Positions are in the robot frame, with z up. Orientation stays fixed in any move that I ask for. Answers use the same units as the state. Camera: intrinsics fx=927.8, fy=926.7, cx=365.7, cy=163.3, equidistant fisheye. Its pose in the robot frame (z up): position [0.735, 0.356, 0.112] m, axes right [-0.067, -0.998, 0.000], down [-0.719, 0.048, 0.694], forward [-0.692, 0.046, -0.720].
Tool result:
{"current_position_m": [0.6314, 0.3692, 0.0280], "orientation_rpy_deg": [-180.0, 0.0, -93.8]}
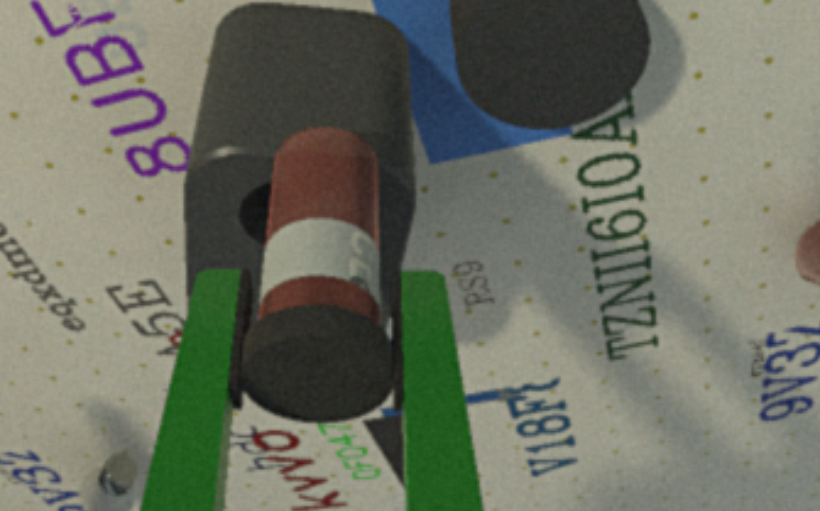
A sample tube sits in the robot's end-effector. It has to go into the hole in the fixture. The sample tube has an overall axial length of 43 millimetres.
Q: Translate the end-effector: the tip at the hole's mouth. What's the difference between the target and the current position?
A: [-0.0132, 0.0074, -0.0004]
